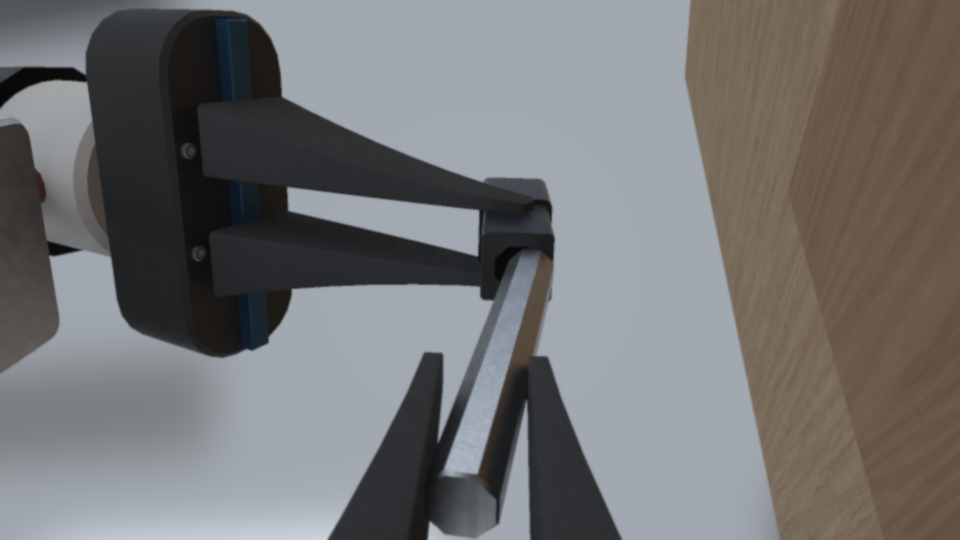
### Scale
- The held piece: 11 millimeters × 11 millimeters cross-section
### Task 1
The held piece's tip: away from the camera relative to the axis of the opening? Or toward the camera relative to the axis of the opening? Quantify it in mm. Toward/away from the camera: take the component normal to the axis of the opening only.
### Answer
Away, 0.5 mm
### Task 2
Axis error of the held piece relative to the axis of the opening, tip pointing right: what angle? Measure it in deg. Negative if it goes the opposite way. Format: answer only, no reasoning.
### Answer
9
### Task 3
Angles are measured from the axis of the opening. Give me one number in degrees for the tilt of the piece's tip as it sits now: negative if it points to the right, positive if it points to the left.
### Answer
-9°
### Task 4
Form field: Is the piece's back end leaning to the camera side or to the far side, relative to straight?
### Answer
The back end leans 3° to the far side.
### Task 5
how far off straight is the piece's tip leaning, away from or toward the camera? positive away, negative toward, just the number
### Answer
-3°
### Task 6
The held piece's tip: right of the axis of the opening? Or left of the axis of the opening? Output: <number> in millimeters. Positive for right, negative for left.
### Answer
3.5
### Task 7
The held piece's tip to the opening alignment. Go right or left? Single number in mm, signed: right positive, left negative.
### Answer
-3.5
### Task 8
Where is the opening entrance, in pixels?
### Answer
(516, 268)
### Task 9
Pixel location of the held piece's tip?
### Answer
(531, 269)
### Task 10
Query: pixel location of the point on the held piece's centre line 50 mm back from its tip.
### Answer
(501, 369)
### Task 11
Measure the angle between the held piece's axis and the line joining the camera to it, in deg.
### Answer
22°
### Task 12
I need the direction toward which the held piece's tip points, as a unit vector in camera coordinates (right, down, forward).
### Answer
[0.18, -0.37, 0.91]
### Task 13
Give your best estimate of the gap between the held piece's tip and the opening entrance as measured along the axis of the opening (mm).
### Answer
1.0 mm
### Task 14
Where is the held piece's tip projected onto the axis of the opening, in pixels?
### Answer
(517, 269)
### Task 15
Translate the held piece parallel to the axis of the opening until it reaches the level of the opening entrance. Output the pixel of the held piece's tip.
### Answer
(531, 268)
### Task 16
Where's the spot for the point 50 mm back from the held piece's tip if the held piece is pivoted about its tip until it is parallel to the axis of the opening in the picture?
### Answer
(542, 355)
